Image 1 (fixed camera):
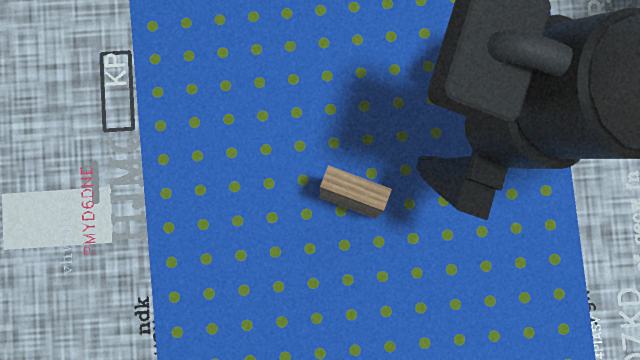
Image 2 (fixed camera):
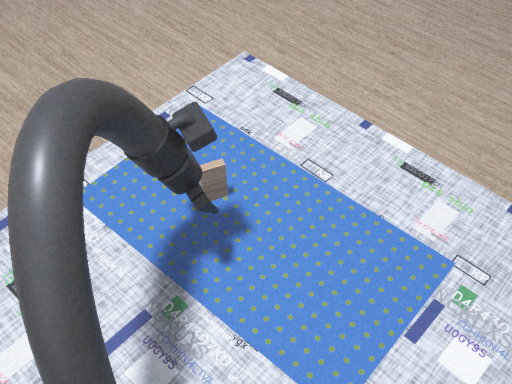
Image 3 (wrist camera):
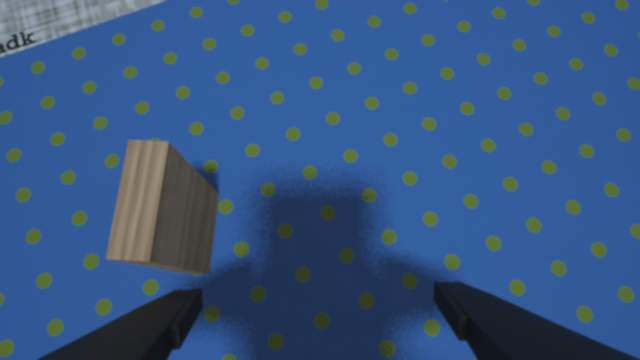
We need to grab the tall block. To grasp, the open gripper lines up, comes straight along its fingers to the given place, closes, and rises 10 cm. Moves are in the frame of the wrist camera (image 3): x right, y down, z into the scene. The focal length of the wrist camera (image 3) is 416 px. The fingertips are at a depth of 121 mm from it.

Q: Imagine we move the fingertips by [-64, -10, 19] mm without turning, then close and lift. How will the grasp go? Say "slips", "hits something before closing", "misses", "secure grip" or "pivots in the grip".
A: secure grip

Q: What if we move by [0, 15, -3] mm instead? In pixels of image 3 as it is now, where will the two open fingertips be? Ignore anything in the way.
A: [200, 352] and [436, 345]
